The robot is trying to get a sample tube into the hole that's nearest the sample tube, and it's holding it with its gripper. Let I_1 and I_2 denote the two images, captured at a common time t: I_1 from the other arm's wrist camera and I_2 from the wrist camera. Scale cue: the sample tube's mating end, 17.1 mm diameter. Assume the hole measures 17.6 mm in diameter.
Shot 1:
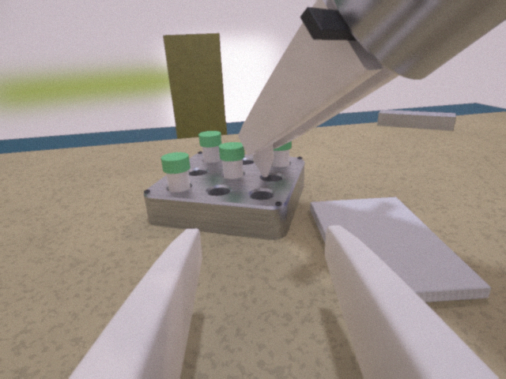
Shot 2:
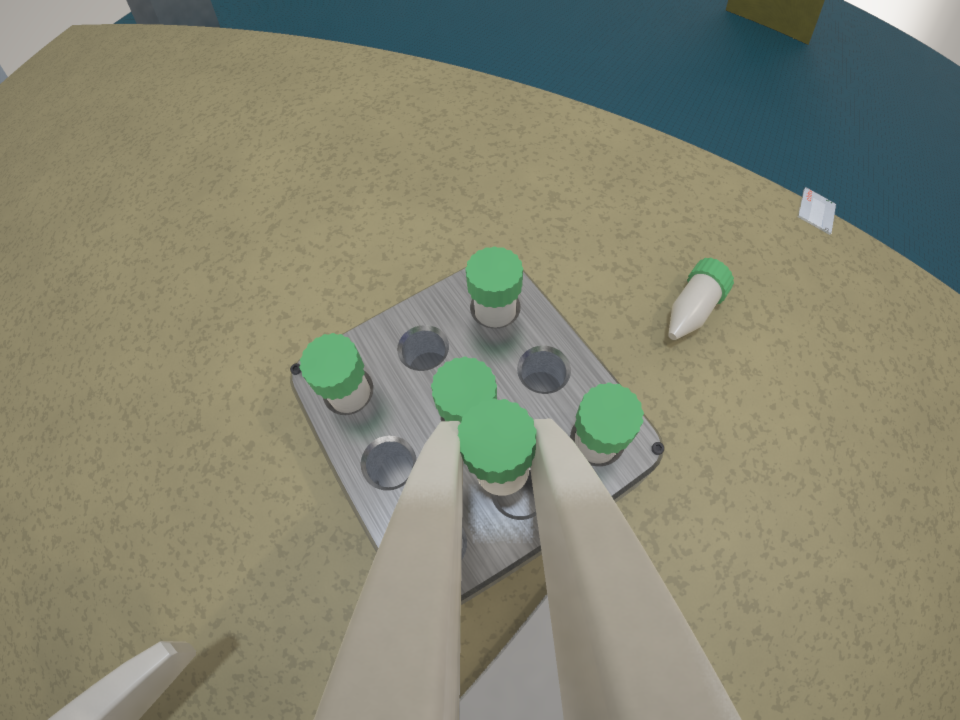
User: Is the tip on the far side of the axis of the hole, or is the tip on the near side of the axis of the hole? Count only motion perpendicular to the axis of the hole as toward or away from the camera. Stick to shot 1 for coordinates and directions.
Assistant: Near side

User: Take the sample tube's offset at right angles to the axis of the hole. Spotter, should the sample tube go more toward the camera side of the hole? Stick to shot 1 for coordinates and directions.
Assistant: No

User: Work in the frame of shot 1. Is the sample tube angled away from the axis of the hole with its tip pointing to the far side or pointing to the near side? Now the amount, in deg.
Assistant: Far side, 0.3°

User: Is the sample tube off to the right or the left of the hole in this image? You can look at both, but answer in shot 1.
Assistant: The left

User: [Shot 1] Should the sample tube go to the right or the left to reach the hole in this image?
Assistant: The right

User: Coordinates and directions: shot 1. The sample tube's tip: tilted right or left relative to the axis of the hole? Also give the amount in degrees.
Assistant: Right, 3.9°

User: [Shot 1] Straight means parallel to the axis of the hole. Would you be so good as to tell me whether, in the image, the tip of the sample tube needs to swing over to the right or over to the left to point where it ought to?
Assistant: It needs to swing 3.9° over to the left.
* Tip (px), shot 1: (265, 176)
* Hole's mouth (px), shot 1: (271, 176)
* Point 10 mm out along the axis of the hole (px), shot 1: (271, 165)
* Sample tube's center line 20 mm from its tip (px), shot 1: (262, 153)
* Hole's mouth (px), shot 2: (520, 490)
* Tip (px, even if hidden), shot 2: (504, 483)
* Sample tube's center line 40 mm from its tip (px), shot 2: (497, 442)
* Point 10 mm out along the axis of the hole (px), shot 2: (521, 484)
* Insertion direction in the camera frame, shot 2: [0.04, 0.46, 0.89]
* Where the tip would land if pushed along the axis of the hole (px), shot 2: (504, 484)
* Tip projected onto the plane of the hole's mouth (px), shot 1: (265, 177)

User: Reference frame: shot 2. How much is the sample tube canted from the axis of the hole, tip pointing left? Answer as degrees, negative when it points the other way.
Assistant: -3.0

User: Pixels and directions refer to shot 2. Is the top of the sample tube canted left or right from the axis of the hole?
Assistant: Left
